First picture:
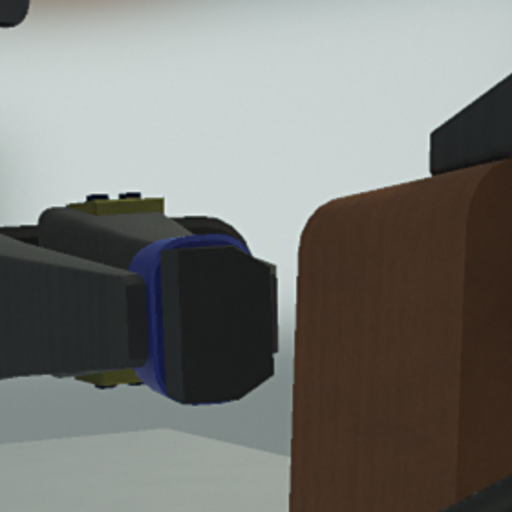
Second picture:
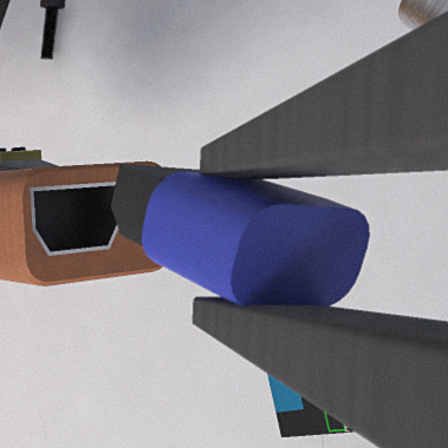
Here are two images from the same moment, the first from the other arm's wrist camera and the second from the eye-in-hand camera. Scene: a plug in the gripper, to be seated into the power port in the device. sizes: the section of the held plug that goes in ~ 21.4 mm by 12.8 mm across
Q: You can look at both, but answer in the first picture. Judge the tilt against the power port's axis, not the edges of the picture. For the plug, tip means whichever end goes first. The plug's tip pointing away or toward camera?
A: toward
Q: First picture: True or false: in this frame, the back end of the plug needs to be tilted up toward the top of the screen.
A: False
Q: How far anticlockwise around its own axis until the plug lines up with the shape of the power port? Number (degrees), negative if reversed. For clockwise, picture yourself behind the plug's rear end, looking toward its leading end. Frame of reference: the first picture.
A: 6
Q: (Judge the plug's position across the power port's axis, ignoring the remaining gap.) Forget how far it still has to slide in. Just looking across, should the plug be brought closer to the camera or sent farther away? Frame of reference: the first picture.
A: farther away
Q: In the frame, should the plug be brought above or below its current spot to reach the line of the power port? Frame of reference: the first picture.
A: Below
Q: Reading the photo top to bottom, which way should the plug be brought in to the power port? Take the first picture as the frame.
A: Toward the bottom
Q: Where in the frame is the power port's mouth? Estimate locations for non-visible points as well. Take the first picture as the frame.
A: (376, 329)
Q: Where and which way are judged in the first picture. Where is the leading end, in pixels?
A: (227, 324)
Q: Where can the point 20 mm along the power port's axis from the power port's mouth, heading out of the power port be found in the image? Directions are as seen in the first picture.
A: (279, 334)
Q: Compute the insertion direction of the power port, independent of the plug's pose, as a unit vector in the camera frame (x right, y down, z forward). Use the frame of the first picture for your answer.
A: [0.33, 0.05, -0.94]
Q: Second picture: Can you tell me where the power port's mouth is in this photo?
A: (77, 218)
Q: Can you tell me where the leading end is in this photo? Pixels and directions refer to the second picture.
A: (161, 201)
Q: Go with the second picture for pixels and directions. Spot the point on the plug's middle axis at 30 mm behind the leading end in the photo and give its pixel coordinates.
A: (288, 252)
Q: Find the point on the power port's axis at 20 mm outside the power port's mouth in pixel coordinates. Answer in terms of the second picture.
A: (139, 218)
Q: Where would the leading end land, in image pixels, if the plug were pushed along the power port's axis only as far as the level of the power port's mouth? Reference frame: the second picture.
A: (71, 203)
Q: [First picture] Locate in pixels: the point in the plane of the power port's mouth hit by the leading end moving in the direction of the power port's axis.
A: (352, 315)
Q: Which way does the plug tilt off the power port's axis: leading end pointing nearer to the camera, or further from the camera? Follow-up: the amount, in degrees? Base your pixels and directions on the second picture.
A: further, 4°
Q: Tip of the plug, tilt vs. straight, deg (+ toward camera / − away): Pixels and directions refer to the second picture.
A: -4°
